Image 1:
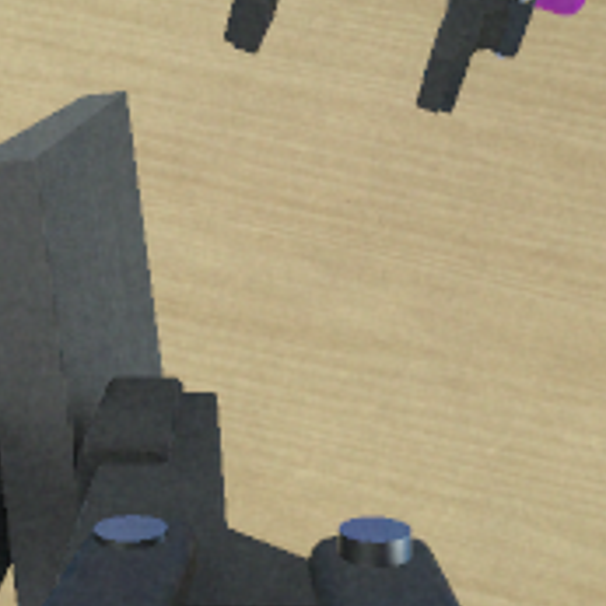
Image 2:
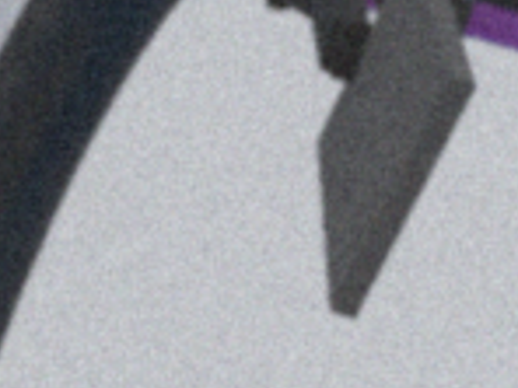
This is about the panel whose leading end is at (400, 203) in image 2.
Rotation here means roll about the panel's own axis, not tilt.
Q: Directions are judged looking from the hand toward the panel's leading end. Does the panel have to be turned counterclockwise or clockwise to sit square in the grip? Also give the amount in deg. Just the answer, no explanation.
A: Clockwise, 8 deg

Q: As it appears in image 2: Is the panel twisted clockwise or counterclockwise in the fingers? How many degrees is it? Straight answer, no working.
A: Clockwise, 8 deg

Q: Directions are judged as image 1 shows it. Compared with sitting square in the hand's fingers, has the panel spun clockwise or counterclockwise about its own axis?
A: Counterclockwise

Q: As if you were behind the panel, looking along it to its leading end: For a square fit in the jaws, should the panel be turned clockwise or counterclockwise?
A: Clockwise
